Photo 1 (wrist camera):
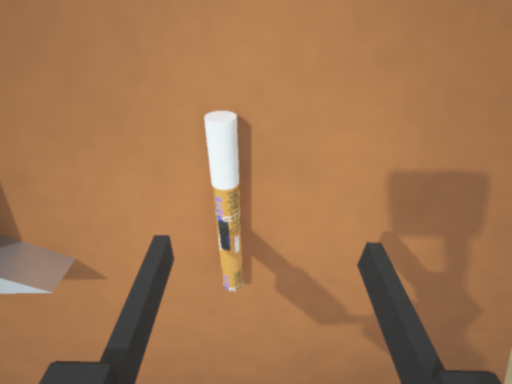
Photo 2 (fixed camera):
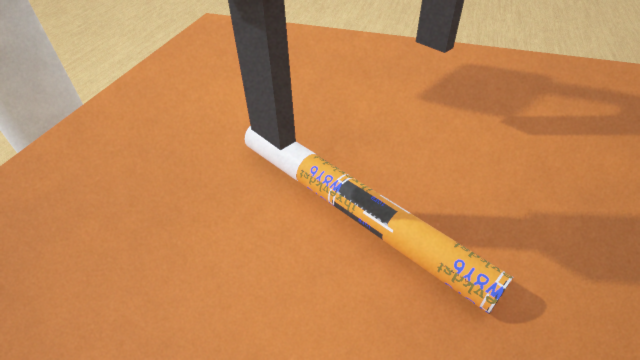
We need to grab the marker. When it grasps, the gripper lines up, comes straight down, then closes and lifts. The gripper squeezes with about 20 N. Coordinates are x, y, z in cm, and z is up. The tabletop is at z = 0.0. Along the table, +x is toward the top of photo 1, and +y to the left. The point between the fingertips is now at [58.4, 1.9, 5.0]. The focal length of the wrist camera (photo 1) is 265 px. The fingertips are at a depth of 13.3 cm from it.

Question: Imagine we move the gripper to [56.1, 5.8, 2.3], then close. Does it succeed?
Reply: No.
